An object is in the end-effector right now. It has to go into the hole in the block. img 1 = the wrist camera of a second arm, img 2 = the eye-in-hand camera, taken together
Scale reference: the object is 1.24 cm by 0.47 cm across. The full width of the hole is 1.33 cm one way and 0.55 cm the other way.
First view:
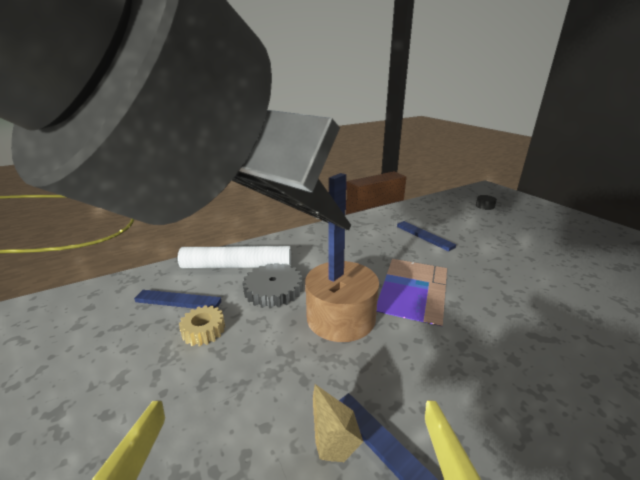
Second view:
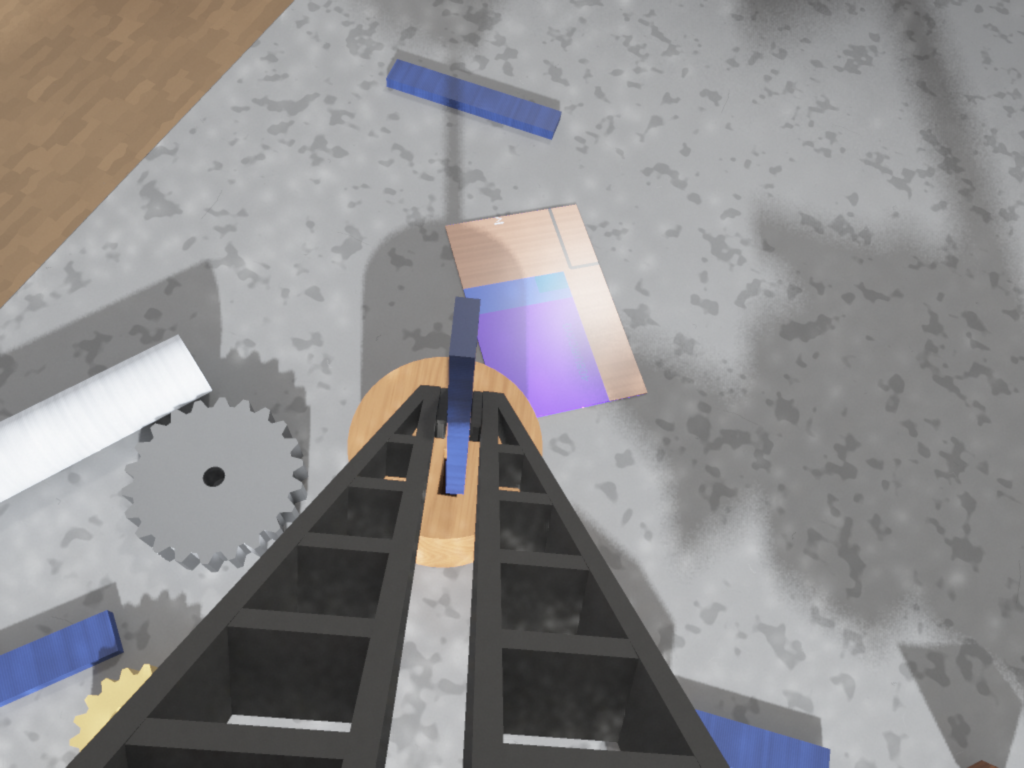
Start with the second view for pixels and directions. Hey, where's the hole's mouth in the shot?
(450, 473)
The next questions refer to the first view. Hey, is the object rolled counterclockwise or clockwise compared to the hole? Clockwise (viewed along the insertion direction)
counterclockwise
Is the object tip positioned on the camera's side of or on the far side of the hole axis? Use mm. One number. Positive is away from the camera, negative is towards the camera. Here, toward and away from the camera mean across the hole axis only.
-4
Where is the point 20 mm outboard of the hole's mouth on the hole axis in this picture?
(337, 264)
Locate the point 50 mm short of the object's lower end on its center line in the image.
(337, 212)
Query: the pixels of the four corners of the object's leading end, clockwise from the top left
(328, 279), (338, 272), (344, 274), (333, 281)
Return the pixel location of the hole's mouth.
(337, 287)
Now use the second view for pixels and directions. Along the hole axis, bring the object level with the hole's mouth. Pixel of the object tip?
(455, 485)
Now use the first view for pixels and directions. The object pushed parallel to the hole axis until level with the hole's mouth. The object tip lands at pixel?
(336, 290)
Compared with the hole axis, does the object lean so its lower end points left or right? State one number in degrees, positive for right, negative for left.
0
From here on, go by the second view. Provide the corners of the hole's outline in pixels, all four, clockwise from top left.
(444, 449), (463, 452), (456, 496), (437, 493)
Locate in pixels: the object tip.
(457, 471)
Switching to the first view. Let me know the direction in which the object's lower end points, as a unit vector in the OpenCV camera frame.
[0.01, 0.89, 0.45]
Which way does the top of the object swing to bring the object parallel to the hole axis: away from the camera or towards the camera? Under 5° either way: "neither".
neither
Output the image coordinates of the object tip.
(336, 276)
